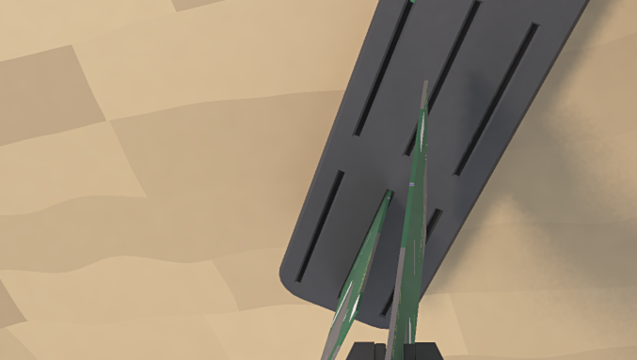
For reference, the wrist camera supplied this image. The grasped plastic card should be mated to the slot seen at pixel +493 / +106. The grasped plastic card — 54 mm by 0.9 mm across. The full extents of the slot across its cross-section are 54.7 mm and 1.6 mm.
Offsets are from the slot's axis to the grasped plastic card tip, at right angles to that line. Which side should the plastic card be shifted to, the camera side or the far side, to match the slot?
The camera side, 6.1 mm.

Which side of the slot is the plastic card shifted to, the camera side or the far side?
The far side, 6.1 mm.

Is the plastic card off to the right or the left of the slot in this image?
The left

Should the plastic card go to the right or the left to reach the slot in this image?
The right

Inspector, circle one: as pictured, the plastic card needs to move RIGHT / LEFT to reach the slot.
Right

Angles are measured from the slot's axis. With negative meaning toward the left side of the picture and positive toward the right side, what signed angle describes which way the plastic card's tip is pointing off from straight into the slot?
-3°

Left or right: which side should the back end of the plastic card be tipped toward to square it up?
Left

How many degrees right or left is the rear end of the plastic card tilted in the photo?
3° right.

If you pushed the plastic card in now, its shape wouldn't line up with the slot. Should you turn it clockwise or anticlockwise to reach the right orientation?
Turn it clockwise.

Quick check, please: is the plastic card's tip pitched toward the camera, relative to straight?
Yes

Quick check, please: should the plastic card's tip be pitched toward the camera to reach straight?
No

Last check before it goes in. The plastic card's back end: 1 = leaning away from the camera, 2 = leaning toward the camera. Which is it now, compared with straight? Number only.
1
